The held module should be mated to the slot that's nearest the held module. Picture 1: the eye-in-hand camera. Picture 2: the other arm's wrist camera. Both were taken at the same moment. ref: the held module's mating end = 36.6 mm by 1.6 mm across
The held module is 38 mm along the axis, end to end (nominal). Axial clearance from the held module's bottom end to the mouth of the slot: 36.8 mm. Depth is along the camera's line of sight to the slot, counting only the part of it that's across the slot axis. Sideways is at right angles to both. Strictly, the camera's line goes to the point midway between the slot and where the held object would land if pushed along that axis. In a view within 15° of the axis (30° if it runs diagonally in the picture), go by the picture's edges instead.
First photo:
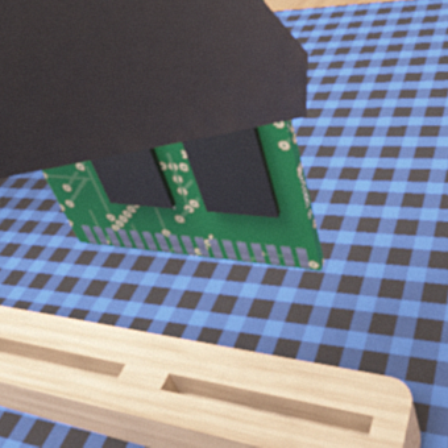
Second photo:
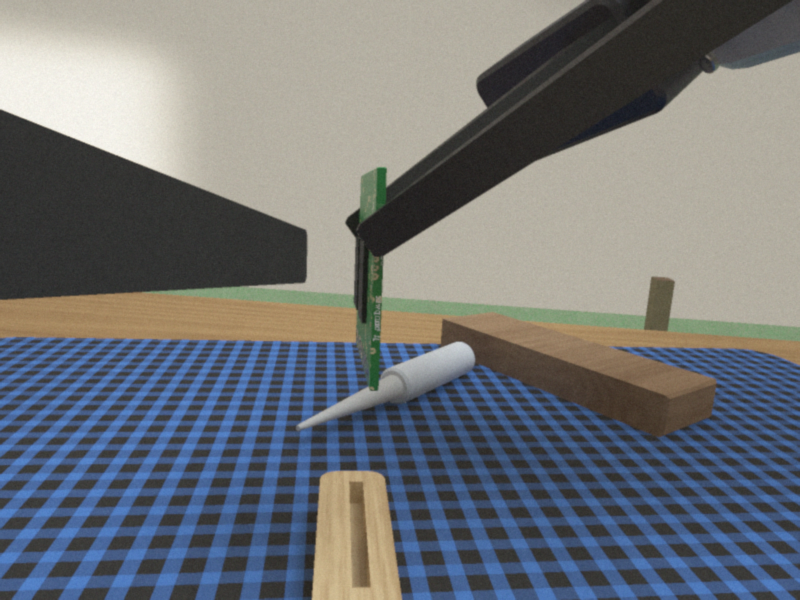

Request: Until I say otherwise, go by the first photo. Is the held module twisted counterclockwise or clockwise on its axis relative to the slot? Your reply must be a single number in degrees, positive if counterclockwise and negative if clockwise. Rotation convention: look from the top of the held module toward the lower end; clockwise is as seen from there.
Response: 2.2
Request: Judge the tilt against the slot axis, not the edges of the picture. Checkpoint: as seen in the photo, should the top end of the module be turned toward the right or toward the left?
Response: left
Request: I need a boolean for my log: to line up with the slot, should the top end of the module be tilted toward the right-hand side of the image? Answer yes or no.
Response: no
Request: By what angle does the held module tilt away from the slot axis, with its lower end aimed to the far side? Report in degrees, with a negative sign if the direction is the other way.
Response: 1.9
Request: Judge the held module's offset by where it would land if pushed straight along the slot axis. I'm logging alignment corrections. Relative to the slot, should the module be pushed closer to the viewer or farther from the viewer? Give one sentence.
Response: It should be pushed farther from the viewer.
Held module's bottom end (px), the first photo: (193, 252)
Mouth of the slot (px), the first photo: (259, 402)
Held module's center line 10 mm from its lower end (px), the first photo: (172, 198)
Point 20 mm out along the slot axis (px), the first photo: (225, 327)
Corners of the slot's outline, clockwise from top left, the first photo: (168, 372), (373, 416), (368, 437), (159, 389)
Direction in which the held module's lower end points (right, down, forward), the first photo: [0.21, 0.79, 0.57]
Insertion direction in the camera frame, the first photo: [0.26, 0.79, 0.56]
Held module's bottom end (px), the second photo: (365, 363)
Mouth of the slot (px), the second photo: (358, 526)
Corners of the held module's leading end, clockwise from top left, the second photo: (355, 342), (362, 342), (378, 391), (369, 391)
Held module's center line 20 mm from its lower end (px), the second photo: (368, 265)
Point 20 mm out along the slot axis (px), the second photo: (361, 441)
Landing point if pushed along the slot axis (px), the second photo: (358, 524)
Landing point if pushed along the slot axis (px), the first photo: (263, 403)
